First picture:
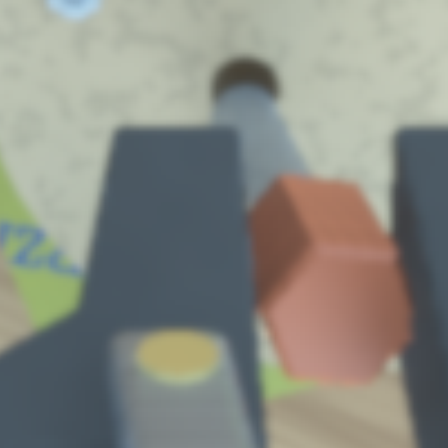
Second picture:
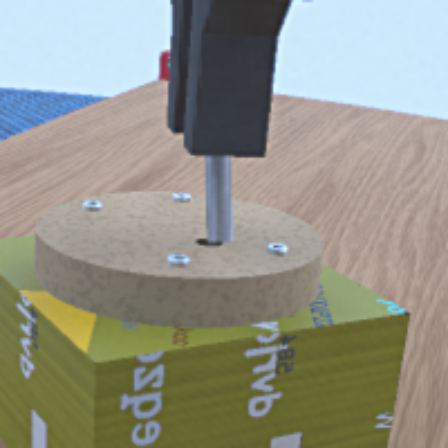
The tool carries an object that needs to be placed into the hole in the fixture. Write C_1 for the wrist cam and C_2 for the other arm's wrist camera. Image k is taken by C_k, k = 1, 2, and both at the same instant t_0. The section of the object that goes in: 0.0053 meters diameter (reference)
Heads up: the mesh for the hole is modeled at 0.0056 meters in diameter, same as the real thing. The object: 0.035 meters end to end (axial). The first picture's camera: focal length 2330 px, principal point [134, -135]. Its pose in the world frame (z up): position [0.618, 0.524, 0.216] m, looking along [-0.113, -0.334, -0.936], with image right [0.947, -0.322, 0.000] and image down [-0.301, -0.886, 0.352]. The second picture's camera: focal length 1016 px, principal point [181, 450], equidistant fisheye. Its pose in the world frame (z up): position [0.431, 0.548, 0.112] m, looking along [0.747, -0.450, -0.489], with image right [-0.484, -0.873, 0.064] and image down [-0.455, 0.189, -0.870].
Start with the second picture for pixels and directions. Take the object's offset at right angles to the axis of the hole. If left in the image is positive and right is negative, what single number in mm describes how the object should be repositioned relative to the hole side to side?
+2.2 mm
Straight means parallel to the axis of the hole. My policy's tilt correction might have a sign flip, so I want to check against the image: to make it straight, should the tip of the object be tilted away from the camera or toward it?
The tip should be tilted away from the camera.
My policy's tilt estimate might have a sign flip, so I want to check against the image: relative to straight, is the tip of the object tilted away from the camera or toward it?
The tip is tilted toward the camera.
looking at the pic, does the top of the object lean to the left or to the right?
left
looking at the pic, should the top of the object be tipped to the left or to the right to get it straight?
right
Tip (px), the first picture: [244, 117]
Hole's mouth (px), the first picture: [245, 88]
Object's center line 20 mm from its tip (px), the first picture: [296, 224]
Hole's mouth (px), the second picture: [209, 242]
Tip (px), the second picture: [220, 240]
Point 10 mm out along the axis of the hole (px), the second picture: [212, 195]
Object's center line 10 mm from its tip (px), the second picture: [218, 191]
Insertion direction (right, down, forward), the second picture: [-0.06, 0.87, 0.49]
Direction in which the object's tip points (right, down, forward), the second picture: [0.04, 0.93, 0.37]
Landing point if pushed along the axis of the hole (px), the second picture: [219, 242]
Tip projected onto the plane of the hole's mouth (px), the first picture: [243, 114]
